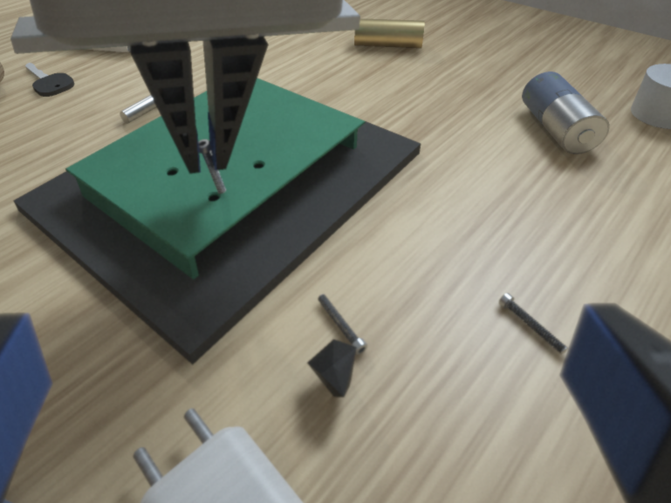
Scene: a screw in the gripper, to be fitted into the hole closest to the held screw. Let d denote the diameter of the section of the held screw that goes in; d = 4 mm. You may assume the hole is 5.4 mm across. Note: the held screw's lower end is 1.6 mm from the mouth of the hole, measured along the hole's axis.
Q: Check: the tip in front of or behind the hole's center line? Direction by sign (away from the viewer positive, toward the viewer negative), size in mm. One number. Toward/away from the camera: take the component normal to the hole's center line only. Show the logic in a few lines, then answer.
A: Tip at x=221, y=191, hole at x=213, y=196
Gap along the axis ≈ 1.6 mm
Pushed straight in, it lands at x=222, y=193
Its miss has a component of 1.3 px away from the viewer
Scale that way ≈ 1.4 px/mm
Offset = 1.3 / 1.4 = 0.9 mm
Answer: 0.9

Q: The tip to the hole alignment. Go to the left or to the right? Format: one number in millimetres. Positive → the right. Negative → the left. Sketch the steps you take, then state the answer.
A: Tip at x=221, y=191, hole at x=213, y=196
Gap along the axis ≈ 1.6 mm
Pushed straight in, it lands at x=222, y=193
Its miss has a component of 9.3 px to the right
Scale that way ≈ 2.17 px/mm
Offset = 9.3 / 2.17 = 4.3 mm
Answer: -4.3

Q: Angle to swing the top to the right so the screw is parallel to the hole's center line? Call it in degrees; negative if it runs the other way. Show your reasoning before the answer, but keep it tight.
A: Tip at x=221, y=191
20 mm back along its center line: x=209, y=159
If it were straight, that would be at x=216, y=156
The difference has a component of 7.6 px to the left
At about 2.3 px/mm, that's 7.6 / 2.3 = 3.3 mm
Its top leans asin(3.3 / 20) = 9° that way, so its tip points to the right
Answer: 9
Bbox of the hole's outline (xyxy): [207, 192, 219, 200]
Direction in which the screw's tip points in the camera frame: [0.20, 0.72, 0.67]
